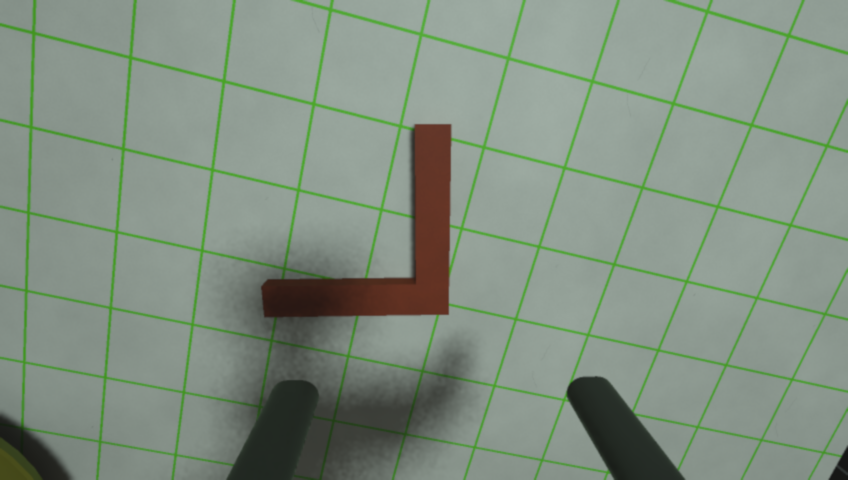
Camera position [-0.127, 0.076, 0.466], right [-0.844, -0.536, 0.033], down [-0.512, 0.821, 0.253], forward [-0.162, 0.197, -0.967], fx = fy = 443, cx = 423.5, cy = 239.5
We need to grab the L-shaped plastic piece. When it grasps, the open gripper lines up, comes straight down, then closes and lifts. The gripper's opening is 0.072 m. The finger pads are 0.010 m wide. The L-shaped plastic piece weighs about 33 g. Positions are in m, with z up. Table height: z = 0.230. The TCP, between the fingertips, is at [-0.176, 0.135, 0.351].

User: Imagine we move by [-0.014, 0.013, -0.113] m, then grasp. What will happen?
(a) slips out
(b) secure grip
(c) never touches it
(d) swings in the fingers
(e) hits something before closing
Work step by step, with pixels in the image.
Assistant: Open fingertips: [370, 301] and [500, 300]
Their height above the table: 0.008 m
Way in: a finger hits the L-shaped plastic piece at [362, 297].
Answer: e

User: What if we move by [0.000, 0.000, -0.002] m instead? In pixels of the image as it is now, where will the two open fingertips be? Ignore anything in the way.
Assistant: [321, 387] and [561, 384]

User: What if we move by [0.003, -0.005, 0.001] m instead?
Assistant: [318, 376] and [566, 373]

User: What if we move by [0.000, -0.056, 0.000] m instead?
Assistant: [422, 235] and [687, 234]

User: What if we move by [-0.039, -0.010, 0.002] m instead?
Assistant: [452, 430] and [690, 426]

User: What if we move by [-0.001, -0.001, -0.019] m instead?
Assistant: [336, 357] and [550, 355]

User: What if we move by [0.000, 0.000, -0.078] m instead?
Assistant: [352, 293] and [508, 292]

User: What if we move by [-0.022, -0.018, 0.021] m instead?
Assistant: [419, 427] and [706, 423]
